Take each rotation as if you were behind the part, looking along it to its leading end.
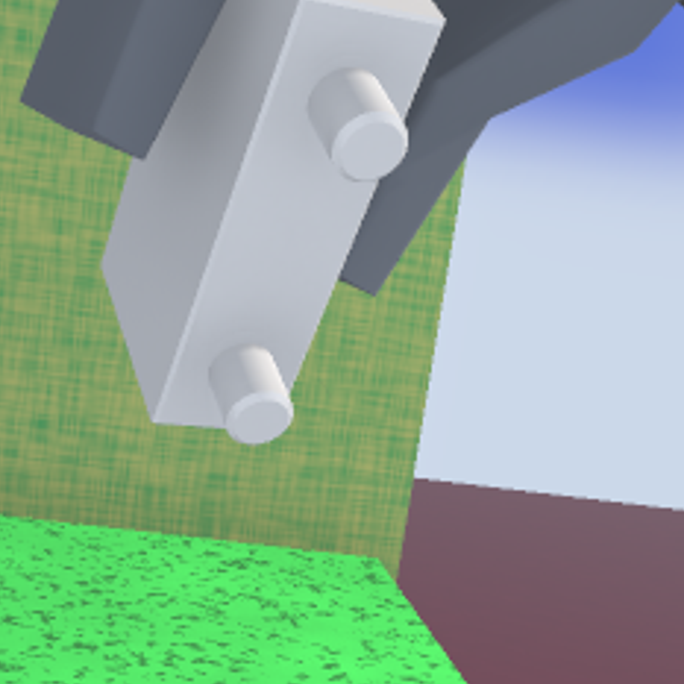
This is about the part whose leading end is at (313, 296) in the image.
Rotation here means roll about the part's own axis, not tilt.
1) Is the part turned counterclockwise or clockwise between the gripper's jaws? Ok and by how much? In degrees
clockwise, 21 degrees
